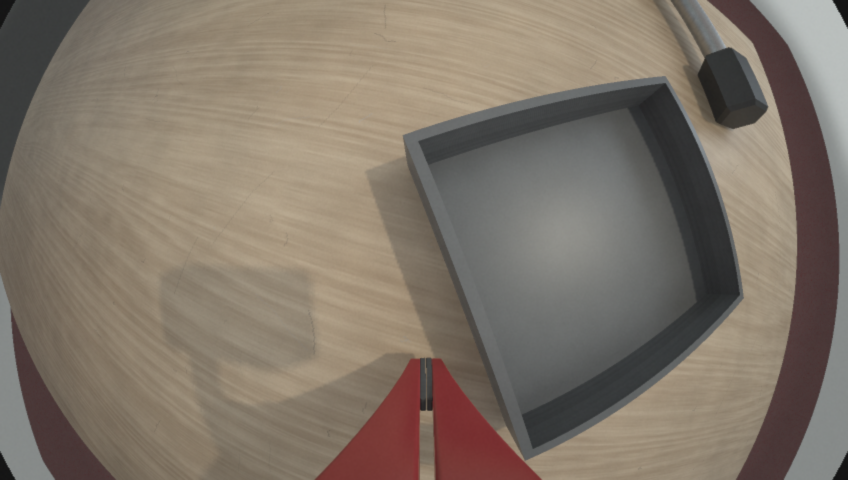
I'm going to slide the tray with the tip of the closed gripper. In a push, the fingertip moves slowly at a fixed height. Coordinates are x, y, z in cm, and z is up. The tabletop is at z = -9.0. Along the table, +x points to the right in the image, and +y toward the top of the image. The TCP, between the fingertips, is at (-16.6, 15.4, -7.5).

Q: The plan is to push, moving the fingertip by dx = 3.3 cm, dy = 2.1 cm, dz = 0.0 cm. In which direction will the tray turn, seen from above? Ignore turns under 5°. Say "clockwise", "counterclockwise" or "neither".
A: neither

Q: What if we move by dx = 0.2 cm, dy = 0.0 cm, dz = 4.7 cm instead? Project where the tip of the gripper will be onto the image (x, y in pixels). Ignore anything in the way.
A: (437, 431)

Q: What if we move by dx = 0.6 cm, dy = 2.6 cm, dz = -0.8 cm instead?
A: (441, 290)
